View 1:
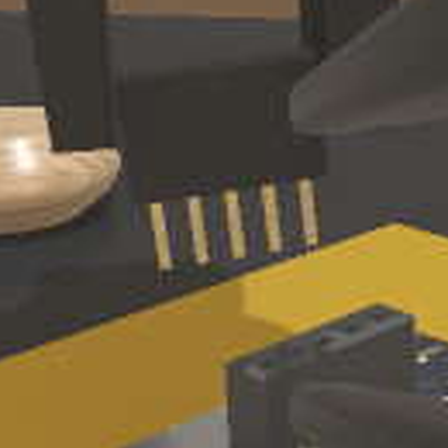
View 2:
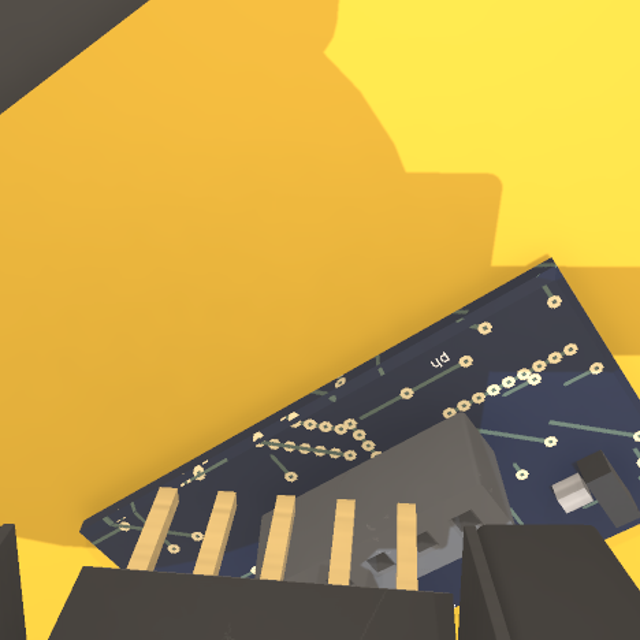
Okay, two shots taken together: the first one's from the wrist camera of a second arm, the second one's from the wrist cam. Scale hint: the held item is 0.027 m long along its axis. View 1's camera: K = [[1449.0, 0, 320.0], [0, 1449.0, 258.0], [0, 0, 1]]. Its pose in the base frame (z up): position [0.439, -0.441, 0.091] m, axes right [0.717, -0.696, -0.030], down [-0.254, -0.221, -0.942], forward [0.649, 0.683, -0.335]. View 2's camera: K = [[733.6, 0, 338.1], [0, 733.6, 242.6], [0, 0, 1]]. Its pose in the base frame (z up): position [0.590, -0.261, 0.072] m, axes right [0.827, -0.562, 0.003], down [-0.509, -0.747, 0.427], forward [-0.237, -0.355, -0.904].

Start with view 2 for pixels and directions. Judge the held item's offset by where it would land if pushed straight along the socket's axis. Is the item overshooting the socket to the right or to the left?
left

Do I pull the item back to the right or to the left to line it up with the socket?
right

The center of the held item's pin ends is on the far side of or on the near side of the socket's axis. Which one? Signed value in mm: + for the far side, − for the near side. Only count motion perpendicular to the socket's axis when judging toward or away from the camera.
-16

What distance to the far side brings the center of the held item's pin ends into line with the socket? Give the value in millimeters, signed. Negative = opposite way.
+16

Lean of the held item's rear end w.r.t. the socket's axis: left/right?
Left

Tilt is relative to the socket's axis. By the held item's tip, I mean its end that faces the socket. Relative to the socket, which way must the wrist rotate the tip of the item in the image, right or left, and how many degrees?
Left, 4.7 degrees

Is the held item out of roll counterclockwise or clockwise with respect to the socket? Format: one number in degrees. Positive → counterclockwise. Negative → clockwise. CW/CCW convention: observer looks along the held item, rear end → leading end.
-34.7

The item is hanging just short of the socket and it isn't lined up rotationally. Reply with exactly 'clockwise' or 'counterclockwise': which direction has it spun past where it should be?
clockwise

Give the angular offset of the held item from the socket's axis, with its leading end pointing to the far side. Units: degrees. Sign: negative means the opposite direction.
-0.2
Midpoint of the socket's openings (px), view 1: (323, 339)
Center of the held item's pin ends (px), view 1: (239, 255)
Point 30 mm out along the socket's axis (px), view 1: (316, 114)
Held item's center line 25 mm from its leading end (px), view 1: (214, 77)
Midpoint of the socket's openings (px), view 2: (380, 564)
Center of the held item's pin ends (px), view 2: (286, 502)
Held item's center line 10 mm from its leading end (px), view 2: (266, 604)
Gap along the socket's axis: 7 mm
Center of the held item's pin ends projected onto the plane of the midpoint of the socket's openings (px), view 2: (291, 445)
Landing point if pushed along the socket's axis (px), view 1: (241, 303)
